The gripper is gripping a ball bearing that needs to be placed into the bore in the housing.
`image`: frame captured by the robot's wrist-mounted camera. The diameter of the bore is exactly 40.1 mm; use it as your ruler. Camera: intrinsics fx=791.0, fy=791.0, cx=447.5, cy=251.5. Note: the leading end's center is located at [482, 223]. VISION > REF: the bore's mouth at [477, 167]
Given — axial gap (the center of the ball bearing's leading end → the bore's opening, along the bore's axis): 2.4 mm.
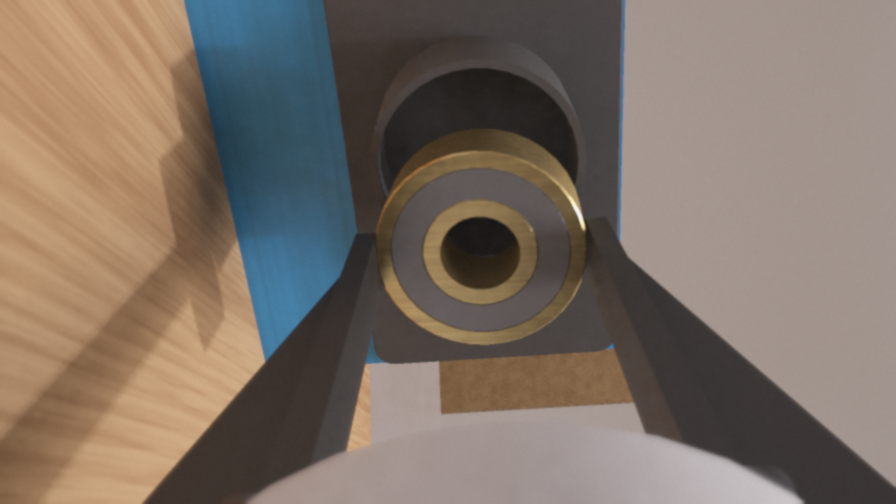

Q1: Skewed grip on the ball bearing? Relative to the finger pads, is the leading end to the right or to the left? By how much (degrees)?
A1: Right, 4°

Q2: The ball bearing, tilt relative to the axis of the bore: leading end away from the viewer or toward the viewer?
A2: Away

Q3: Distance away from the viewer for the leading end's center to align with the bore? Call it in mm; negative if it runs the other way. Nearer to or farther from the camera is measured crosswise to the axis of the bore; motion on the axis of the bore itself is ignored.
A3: -11.3

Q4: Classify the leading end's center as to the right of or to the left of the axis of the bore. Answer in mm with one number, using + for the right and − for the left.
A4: +0.1

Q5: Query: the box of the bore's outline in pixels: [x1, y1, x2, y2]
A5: [377, 68, 577, 256]

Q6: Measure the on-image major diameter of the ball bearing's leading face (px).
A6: 194 px

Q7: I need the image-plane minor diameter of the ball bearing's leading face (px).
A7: 179 px

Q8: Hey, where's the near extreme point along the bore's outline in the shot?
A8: [470, 68]

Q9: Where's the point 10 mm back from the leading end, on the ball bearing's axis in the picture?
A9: [480, 243]

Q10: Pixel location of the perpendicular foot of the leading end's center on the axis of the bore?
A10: [478, 172]

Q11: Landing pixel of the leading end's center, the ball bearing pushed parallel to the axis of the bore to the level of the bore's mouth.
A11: [482, 218]
